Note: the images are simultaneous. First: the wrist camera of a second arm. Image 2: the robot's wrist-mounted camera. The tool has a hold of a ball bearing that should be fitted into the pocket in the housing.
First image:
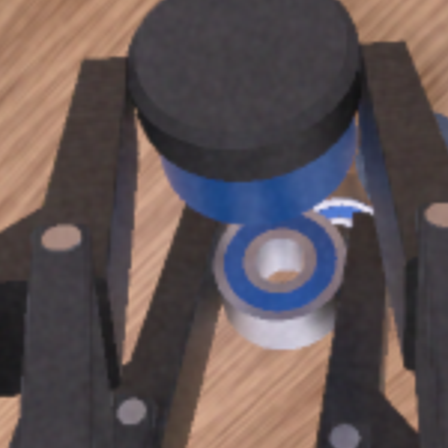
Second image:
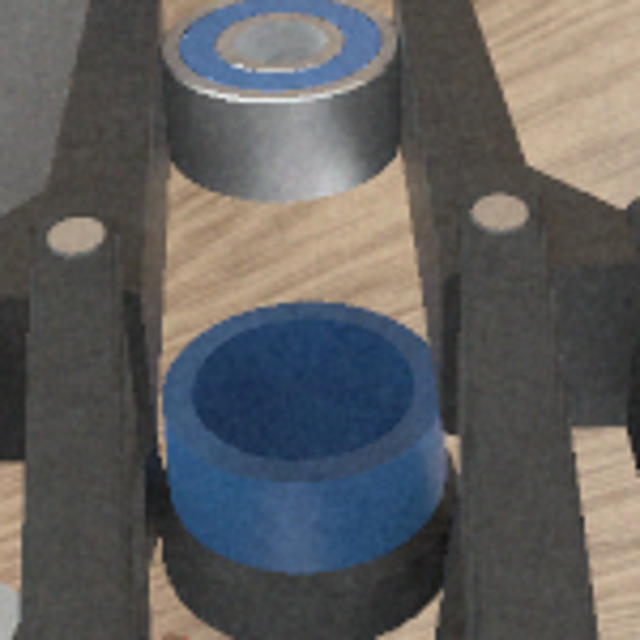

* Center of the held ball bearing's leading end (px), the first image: [280, 260]
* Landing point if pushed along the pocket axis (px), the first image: [260, 153]
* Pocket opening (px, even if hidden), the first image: [258, 141]
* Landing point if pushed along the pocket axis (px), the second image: [297, 399]
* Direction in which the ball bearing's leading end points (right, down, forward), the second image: [0.03, 0.91, 0.42]
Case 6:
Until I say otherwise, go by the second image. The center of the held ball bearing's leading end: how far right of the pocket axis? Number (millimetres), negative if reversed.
-0.7
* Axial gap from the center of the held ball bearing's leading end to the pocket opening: 33.6 mm
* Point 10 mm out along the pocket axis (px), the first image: [264, 175]
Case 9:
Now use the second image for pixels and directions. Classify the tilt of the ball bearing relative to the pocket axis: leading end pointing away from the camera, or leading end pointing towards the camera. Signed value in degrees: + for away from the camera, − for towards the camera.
0.0
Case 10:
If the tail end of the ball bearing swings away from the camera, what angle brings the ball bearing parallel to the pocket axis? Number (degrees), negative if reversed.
0.0
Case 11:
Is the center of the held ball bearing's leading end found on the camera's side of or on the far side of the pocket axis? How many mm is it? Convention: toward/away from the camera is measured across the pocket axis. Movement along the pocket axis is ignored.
Camera's side, 2.3 mm
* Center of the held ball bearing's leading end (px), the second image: [284, 138]
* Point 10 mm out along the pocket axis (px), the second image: [300, 312]
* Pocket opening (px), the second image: [303, 385]
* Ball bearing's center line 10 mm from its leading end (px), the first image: [285, 287]
